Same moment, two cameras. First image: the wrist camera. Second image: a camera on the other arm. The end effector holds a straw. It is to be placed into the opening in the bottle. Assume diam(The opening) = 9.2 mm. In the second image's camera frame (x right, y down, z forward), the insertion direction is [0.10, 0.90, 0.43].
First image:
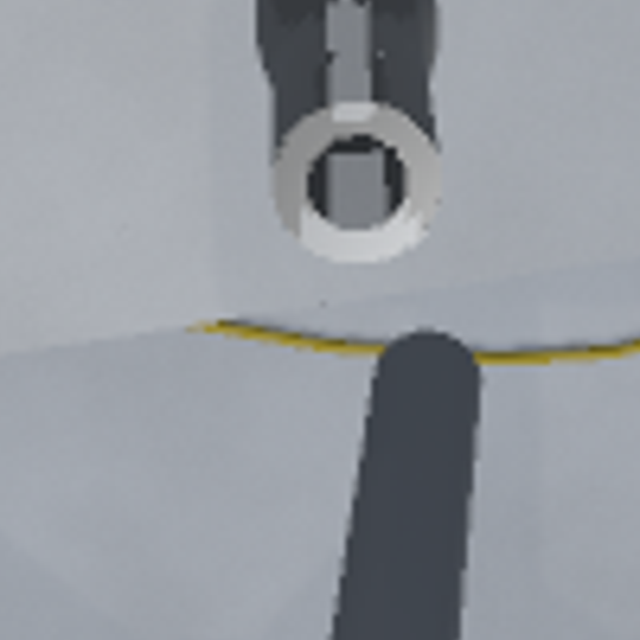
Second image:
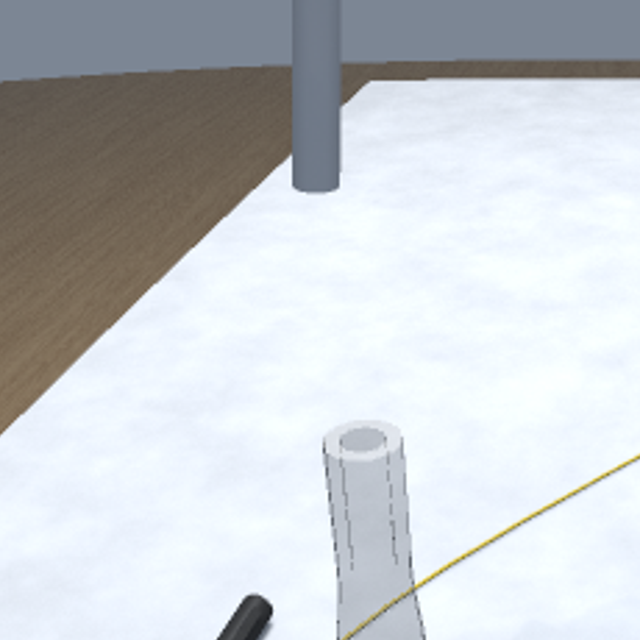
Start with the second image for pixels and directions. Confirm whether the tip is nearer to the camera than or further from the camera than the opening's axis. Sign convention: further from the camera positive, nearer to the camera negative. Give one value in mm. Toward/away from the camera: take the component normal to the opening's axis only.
+2.5
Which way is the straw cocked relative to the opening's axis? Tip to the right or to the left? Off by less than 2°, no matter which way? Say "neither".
Left
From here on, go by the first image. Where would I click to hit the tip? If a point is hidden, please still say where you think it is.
[427, 380]
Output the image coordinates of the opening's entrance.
[357, 183]
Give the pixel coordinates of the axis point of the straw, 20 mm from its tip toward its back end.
[413, 494]
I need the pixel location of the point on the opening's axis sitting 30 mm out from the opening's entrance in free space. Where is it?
[363, 292]
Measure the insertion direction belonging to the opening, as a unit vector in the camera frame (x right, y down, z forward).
[0.00, -0.33, 0.94]
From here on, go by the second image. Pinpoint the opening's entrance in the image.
[362, 439]
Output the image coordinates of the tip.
[316, 185]
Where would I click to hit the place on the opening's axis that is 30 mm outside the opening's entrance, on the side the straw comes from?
[348, 298]
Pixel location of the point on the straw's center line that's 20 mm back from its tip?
[316, 75]
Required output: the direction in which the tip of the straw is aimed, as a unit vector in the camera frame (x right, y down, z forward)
[0.00, 0.90, 0.44]
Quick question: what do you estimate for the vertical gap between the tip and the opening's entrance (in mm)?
51.2
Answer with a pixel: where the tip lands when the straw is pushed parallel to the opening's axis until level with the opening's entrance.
[342, 435]
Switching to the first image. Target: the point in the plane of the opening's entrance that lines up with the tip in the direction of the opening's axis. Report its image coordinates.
[406, 179]
